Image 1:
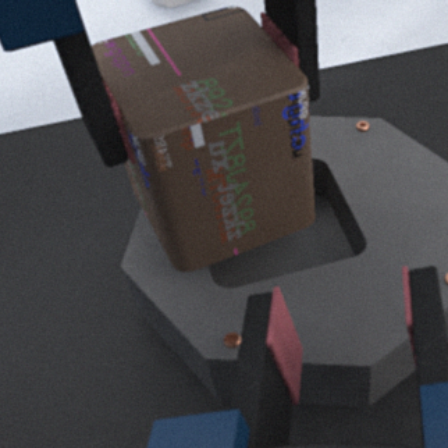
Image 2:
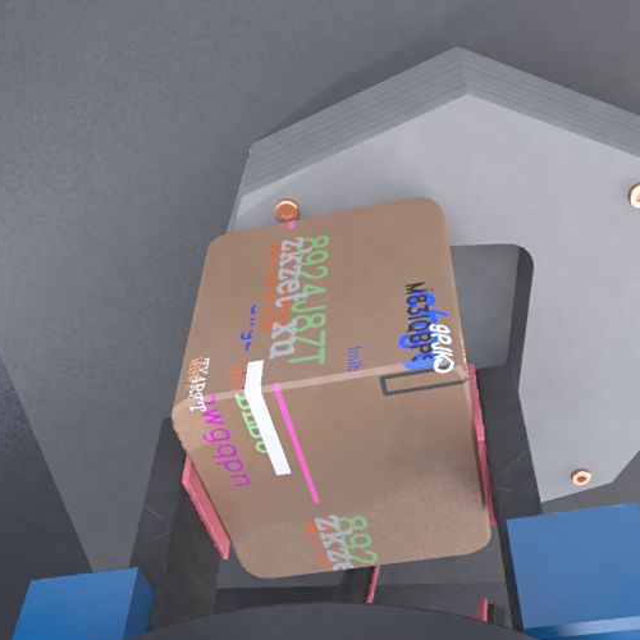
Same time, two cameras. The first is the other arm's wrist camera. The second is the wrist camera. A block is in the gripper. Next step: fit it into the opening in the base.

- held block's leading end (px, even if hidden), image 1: (222, 203)
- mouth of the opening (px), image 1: (274, 218)
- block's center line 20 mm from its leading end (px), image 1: (212, 152)
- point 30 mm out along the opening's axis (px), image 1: (264, 138)
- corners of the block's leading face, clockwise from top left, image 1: (132, 184), (258, 142), (317, 223), (180, 276)
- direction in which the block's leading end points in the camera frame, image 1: [0.01, 0.59, 0.81]
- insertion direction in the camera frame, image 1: [0.01, 0.59, 0.81]
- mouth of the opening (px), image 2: (411, 345)
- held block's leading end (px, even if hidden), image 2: (343, 313)
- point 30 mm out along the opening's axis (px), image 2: (419, 443)
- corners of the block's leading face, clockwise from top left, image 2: (205, 239), (437, 194), (465, 378), (268, 409)
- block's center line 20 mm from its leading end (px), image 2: (343, 376)
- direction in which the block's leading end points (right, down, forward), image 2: [0.02, -0.72, 0.70]
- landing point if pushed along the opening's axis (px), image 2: (344, 308)
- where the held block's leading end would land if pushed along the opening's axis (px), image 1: (223, 207)
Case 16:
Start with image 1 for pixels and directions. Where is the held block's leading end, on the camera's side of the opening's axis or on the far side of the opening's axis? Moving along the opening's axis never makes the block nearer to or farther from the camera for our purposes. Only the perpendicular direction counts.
far side
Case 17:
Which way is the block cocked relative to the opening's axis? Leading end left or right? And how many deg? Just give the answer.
0 deg
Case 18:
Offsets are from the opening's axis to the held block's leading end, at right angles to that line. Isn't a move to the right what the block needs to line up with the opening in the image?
Yes
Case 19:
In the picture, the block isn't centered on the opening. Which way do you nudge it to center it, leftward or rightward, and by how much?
Rightward, 15 mm
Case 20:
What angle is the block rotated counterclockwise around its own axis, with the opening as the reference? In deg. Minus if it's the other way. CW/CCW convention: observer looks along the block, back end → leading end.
9
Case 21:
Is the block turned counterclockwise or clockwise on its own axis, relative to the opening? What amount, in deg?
9 deg counterclockwise
